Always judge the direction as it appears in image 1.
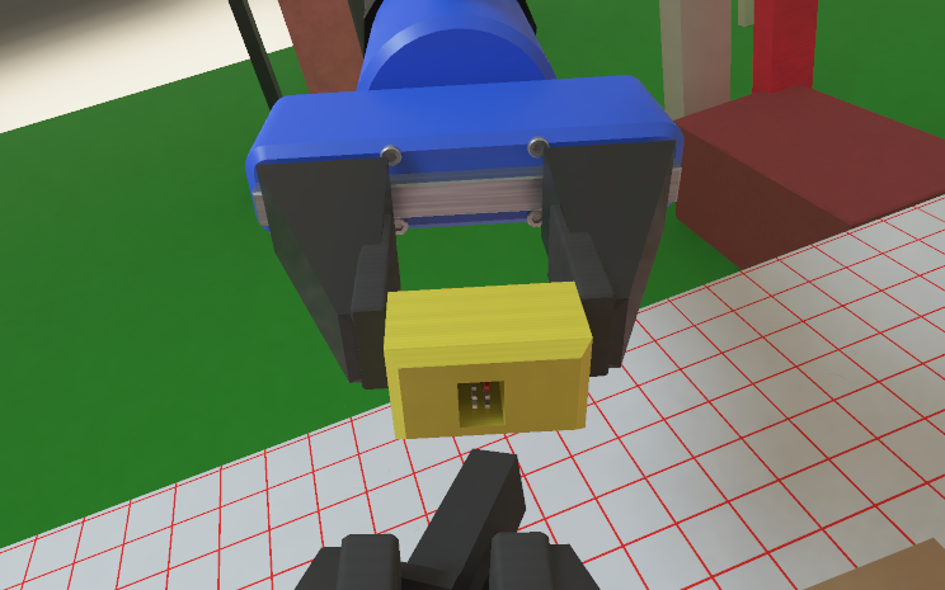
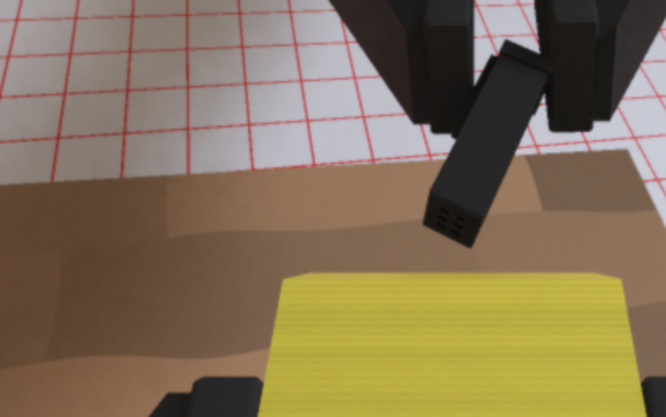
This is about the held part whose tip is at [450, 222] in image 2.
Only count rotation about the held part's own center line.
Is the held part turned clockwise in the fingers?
no

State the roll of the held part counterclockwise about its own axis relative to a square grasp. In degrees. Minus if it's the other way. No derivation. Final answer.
+10

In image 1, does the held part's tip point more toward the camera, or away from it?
away
